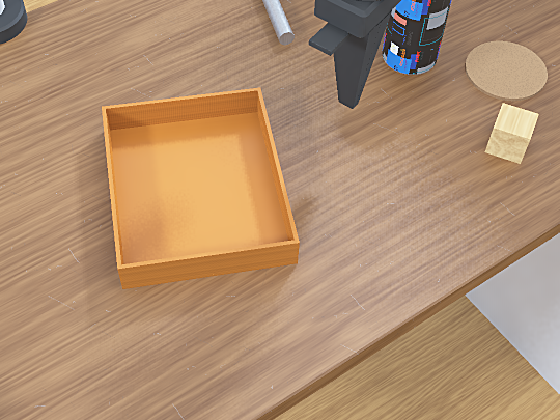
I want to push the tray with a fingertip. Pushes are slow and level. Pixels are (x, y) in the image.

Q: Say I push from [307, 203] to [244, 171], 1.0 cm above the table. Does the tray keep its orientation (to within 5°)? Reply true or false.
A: false
